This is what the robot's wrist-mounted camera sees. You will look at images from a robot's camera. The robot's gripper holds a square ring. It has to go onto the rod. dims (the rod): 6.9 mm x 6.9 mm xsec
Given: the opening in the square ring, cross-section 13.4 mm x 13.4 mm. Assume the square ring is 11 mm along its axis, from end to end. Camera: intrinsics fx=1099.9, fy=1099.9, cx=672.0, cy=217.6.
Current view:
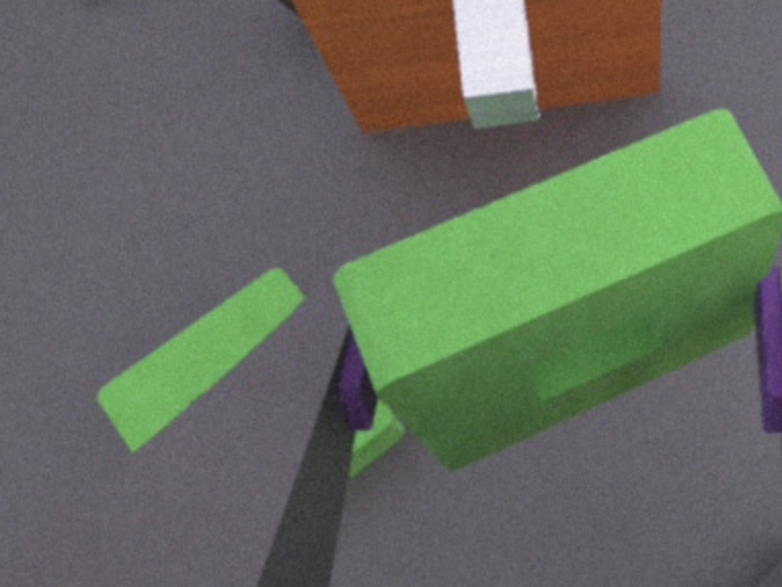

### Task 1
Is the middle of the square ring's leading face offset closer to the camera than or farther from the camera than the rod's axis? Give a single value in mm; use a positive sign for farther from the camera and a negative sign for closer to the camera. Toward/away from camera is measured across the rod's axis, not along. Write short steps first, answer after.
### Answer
Leading end at [553, 260], rod at [502, 108]
Gap along the axis ≈ 16.4 mm
Pushed straight on, it lands at [534, 116]
Its miss has a component of 10.9 px farther from the camera
Scale that way ≈ 4.64 px/mm
Offset = 10.9 / 4.64 = 2.3 mm
So: 2.3
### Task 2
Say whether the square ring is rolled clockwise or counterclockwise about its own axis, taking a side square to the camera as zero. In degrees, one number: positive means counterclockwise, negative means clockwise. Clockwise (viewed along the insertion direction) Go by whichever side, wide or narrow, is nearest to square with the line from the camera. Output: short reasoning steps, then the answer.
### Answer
Across its leading end, its midline runs from [378, 336] to [718, 189]
Square to the camera, that would run from [382, 340] to [718, 183]
So it's rolled about 4° clockwise
So: -4
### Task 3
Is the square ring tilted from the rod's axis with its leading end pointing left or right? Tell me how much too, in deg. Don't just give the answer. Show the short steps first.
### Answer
Leading end at [553, 260]
10 mm back along its center line: [594, 347]
If it were straight, that would be at [566, 356]
The difference has a component of 29.2 px right
At about 10.39 px/mm, that's 29.2 / 10.39 = 2.8 mm
Its back end leans asin(2.8 / 10) = 16° that way, so its leading end points left
So: 16° left
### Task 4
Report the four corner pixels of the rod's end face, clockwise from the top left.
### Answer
[464, 97], [532, 87], [539, 119], [474, 128]
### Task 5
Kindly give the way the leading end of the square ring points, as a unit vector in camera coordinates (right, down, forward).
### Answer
[-0.43, -0.83, 0.35]
